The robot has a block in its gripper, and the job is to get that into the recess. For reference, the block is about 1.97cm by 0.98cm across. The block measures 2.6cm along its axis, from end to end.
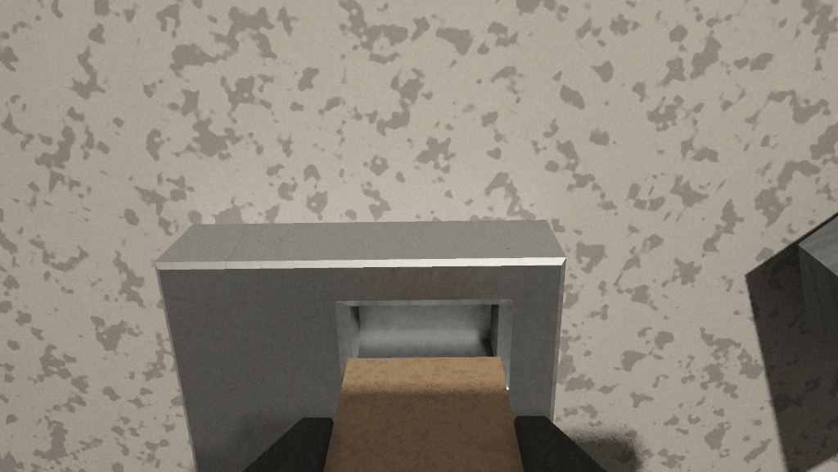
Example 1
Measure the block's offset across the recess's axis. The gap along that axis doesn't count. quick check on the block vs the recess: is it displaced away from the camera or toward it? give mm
away from the camera, 1 mm
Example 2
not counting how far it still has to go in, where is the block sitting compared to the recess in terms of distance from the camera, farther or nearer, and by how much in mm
farther, 1 mm
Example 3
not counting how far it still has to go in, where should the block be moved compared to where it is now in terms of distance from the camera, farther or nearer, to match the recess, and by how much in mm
nearer, 1 mm
